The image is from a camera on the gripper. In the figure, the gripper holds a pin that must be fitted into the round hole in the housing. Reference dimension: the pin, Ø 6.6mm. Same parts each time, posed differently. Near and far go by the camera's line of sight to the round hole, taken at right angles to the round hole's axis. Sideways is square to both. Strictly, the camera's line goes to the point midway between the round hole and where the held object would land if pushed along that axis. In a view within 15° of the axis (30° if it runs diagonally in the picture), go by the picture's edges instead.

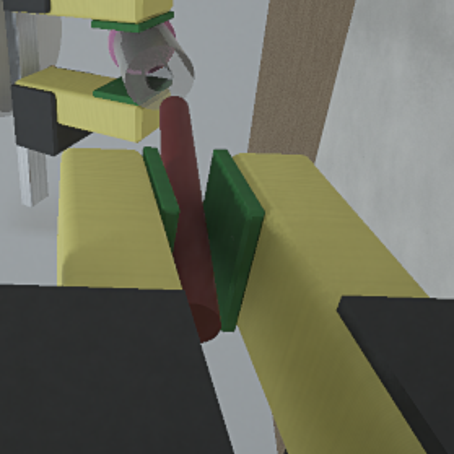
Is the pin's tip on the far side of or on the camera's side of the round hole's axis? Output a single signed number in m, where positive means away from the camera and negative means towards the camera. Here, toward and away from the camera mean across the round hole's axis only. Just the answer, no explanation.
-0.0001
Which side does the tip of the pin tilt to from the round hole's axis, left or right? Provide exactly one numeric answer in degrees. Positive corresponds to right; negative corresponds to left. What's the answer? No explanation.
+8.5
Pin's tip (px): [174, 109]

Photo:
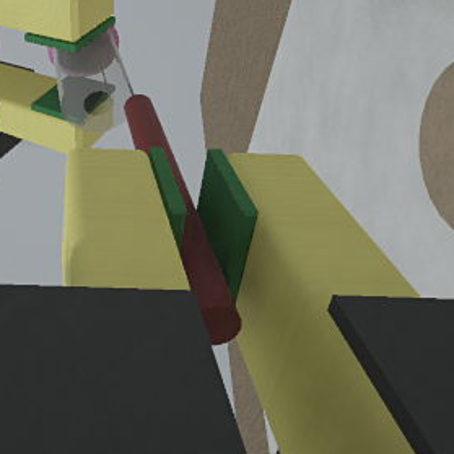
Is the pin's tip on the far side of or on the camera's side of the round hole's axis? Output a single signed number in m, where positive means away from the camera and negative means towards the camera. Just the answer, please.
-0.0008
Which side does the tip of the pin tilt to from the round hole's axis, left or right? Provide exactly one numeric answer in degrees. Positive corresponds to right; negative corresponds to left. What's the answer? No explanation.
+1.1
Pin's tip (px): [138, 107]

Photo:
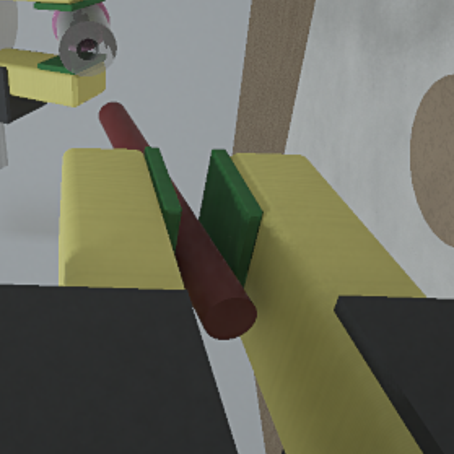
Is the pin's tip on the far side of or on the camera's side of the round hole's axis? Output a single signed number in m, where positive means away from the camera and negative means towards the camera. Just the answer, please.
+0.0012
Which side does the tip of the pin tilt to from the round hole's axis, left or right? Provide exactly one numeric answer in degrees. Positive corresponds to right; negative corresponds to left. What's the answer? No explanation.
-6.1
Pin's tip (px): [112, 114]

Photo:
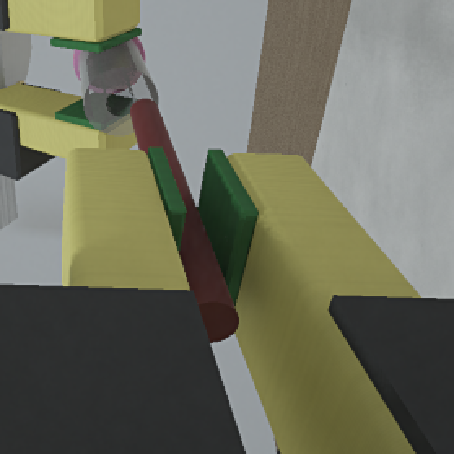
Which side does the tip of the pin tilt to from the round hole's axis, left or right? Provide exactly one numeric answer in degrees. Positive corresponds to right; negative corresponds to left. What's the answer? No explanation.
+1.1
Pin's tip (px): [144, 111]

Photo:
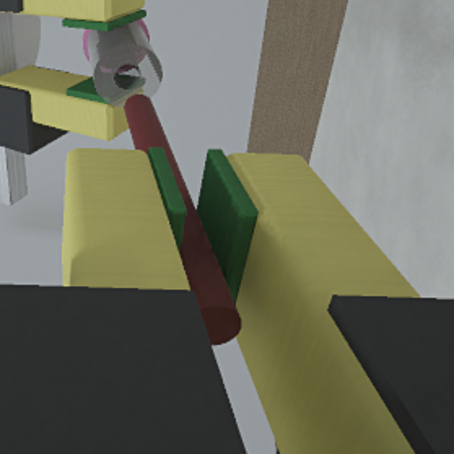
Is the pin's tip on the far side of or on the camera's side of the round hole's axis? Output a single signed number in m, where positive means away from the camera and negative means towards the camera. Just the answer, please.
0.0000
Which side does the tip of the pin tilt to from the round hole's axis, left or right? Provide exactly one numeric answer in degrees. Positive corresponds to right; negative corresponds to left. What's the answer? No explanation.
0.0
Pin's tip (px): [138, 107]

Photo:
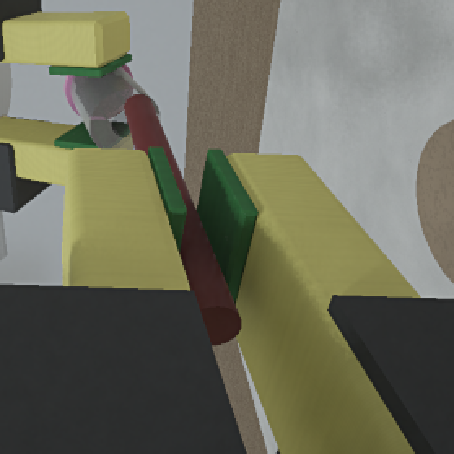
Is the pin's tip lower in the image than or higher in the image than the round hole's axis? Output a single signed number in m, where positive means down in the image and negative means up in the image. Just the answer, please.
-0.0074
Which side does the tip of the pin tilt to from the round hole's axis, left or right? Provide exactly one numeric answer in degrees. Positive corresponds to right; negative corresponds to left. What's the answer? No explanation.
+7.8
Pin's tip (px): [138, 107]
